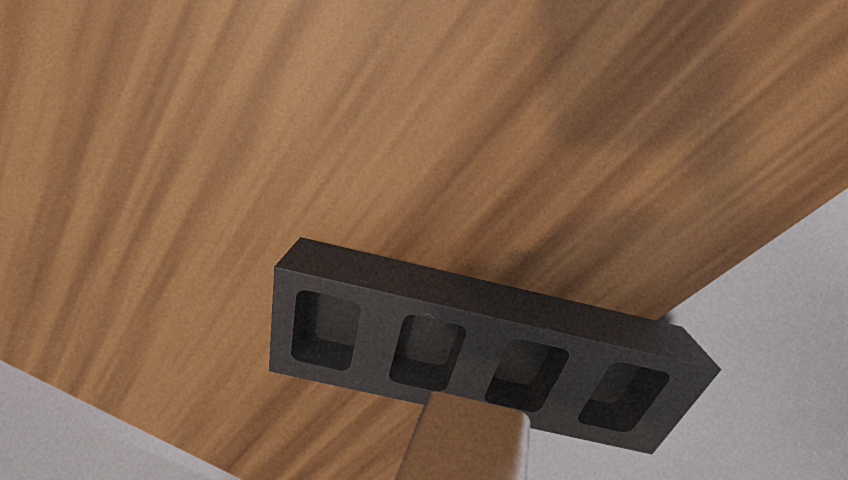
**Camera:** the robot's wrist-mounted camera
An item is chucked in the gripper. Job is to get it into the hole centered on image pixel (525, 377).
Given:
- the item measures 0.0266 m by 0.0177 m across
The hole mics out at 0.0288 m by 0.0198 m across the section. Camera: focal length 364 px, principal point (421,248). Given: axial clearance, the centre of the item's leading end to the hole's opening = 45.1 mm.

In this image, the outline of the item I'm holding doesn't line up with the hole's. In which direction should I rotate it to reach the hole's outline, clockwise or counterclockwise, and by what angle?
Clockwise, 14°.
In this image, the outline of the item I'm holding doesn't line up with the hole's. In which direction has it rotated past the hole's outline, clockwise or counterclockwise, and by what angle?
Counterclockwise, 14°.
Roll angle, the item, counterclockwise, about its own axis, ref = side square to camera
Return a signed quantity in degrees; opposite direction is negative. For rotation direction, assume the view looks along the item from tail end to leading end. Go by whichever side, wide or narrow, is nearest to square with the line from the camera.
6
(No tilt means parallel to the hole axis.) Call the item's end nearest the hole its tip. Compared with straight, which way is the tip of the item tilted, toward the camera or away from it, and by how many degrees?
Away from the camera, 6°
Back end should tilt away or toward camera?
away
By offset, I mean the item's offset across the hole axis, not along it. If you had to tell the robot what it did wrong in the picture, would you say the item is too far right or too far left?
I'd say it's too far left.
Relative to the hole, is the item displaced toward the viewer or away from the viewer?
Toward the viewer
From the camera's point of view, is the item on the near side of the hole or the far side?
The near side.
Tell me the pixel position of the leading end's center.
(473,454)
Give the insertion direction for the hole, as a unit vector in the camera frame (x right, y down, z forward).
[0.06, -0.44, 0.90]
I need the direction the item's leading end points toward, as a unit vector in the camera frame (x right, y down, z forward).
[0.31, -0.37, 0.87]
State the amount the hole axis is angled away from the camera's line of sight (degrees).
46°
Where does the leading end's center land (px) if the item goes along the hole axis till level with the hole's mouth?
(464,309)
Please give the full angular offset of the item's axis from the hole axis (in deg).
15°
